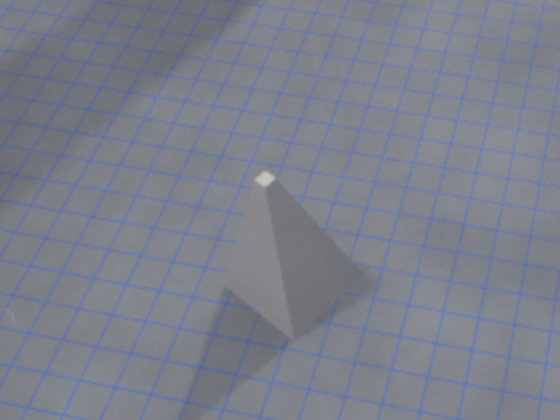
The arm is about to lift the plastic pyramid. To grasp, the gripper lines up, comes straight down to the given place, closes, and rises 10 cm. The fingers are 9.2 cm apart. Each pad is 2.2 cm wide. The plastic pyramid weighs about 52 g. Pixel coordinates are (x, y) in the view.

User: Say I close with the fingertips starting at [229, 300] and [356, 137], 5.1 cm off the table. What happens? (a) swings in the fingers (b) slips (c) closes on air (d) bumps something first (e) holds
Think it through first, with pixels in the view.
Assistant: Way in: clear.
The fingers overlap it by 2.4 cm from their tips.
Width at the pads: 2.0 cm
Once gripped, the pads press on it about 15° from head-on.
Weight: about 52 g
Center of mass: [287, 254], 0.3 cm horizontally from the middle of where it's gripped
The pads can hold that.
Answer: e
